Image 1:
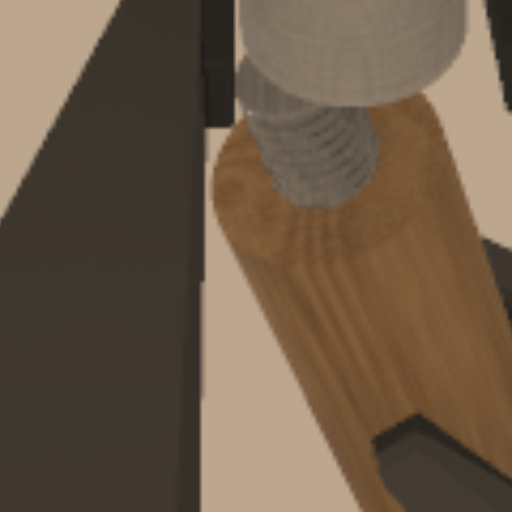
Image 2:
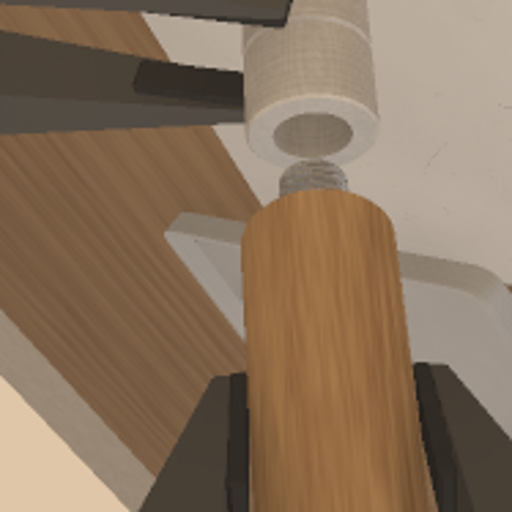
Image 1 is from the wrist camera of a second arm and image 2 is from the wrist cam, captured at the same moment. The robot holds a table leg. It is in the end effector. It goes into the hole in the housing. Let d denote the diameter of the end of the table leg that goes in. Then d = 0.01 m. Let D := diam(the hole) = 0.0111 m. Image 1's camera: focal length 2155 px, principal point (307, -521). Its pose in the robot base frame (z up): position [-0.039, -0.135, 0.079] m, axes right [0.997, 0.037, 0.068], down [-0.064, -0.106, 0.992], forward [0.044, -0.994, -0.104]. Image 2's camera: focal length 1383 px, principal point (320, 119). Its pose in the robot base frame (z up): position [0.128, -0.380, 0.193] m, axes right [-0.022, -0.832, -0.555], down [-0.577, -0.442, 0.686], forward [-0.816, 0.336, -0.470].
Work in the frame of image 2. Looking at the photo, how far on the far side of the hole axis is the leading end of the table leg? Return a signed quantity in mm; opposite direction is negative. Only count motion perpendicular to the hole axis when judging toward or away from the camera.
5.6
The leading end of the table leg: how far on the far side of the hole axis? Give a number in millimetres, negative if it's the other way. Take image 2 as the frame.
5.6
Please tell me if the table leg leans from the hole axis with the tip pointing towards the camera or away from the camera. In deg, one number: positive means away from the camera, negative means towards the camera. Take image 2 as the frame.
14
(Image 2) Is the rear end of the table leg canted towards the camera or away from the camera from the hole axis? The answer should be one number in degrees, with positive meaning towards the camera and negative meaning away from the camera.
14
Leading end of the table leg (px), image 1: (287, 69)
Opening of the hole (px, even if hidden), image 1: (353, 24)
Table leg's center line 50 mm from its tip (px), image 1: (433, 419)
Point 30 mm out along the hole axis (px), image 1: (359, 267)
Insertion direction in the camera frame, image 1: [-0.03, -0.86, -0.52]
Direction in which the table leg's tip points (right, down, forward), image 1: [-0.27, -0.81, -0.52]
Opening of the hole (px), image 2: (312, 135)
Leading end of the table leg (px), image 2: (312, 183)
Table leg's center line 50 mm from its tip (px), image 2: (339, 485)
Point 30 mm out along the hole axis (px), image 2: (326, 330)
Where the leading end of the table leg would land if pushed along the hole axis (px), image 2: (311, 158)
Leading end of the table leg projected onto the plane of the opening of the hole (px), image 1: (286, 32)
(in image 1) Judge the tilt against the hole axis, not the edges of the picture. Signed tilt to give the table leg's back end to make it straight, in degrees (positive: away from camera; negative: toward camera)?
-2°
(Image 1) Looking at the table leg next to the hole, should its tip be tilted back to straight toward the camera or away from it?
Its tip should be tilted back away from the camera.
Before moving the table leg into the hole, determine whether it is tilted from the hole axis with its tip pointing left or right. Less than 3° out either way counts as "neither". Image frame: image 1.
Left
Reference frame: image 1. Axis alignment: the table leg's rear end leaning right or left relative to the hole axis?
Right
